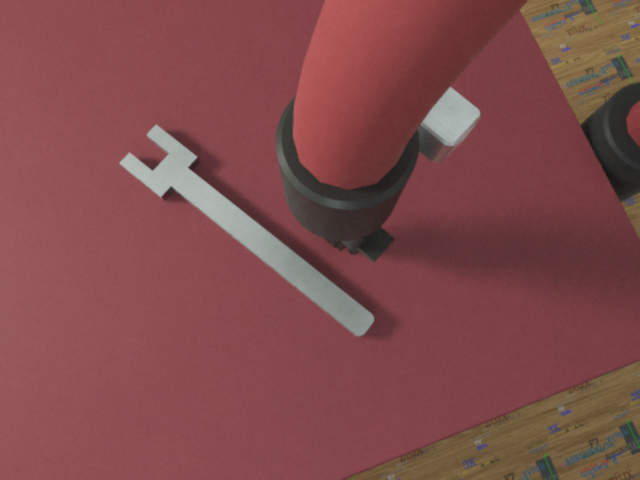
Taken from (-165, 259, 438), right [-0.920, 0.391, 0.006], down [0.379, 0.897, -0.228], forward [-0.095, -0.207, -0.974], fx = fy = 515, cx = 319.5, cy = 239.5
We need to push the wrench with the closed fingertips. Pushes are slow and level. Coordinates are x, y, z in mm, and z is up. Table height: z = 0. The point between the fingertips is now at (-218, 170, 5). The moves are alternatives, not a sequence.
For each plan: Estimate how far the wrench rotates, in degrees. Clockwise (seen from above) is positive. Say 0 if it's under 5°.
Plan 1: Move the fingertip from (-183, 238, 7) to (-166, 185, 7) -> 0
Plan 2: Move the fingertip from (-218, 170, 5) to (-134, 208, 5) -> 27
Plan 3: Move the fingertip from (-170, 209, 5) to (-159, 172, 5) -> 0
